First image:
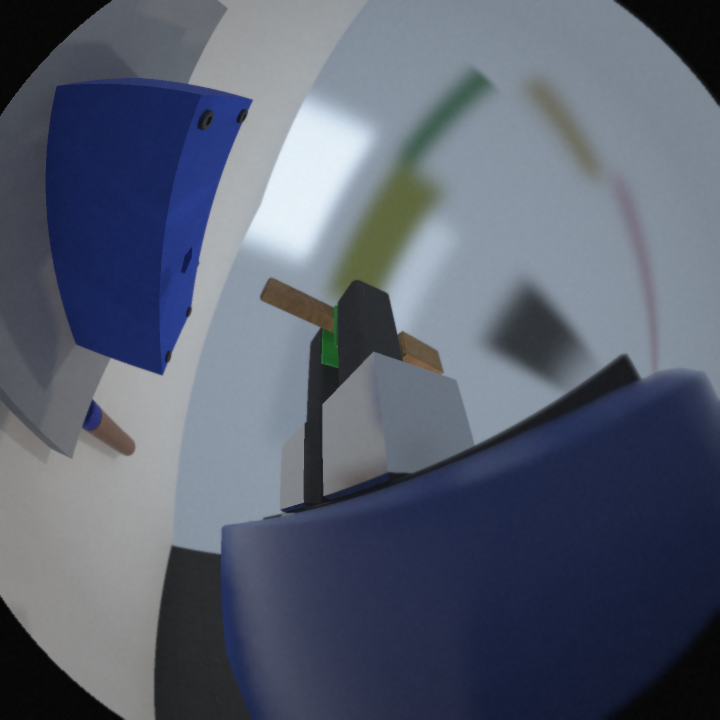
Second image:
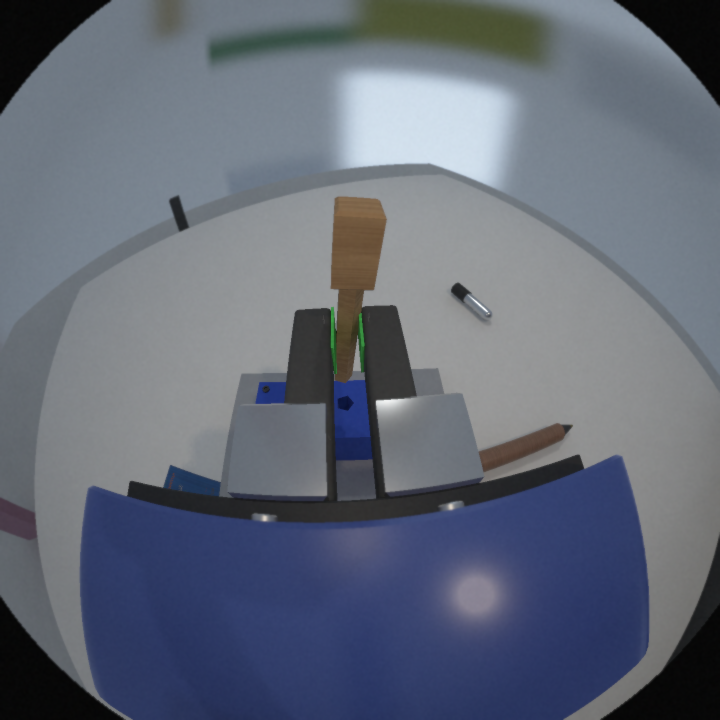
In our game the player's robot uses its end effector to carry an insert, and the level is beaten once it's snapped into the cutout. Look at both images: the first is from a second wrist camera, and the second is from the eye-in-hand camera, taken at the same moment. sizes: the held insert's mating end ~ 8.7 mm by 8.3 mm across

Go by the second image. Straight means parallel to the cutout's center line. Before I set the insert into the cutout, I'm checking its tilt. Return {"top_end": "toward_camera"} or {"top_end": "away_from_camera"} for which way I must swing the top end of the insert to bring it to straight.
{"top_end": "away_from_camera"}
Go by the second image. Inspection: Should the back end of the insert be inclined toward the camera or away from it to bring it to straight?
The back end should be inclined 2.1° away from the camera.
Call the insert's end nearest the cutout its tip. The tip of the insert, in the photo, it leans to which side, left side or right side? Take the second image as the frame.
left
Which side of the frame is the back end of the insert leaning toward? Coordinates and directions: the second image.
Right
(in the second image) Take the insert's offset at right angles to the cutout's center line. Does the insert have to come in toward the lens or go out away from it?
out
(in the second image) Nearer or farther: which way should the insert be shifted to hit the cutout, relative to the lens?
Farther
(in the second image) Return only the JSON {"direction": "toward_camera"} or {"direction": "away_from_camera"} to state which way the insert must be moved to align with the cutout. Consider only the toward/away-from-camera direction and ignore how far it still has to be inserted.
{"direction": "away_from_camera"}
